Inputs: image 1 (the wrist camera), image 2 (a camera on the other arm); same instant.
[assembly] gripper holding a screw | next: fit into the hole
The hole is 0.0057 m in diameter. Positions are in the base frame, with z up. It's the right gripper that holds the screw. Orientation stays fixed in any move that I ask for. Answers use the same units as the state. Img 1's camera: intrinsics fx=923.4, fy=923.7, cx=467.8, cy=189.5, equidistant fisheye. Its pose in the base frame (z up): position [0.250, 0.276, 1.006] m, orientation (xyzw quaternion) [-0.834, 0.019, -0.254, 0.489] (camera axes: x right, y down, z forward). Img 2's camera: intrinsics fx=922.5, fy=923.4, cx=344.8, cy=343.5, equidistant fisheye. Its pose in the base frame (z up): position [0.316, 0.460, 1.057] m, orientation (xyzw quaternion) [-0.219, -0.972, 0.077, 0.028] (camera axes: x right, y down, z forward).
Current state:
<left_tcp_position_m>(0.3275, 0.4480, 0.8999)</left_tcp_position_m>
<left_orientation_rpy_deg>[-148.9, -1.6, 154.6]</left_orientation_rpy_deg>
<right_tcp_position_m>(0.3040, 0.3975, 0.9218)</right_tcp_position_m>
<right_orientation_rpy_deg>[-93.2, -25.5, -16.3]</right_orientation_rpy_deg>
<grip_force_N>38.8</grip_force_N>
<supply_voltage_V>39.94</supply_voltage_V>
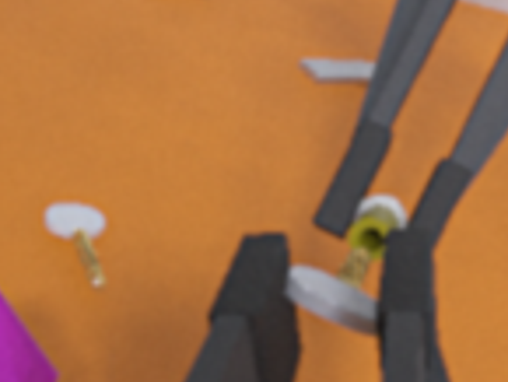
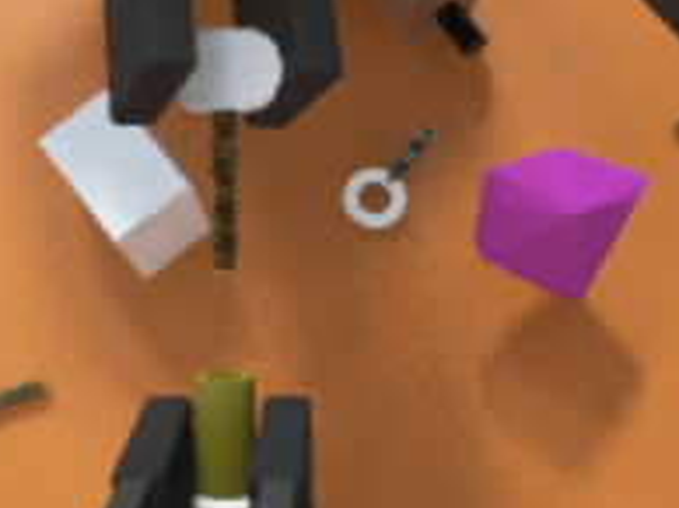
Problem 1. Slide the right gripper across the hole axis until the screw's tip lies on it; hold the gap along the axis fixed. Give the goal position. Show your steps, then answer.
Now at (0.3040, 0.3975, 0.9218)
Move by (0.0005, 0.0001, 0.0011)
x: 0.3040 + 0.0005 = 0.3045
y: 0.3975 + 0.0001 = 0.3976
z: 0.9218 + 0.0011 = 0.9229
Final answer: (0.3045, 0.3976, 0.9229)
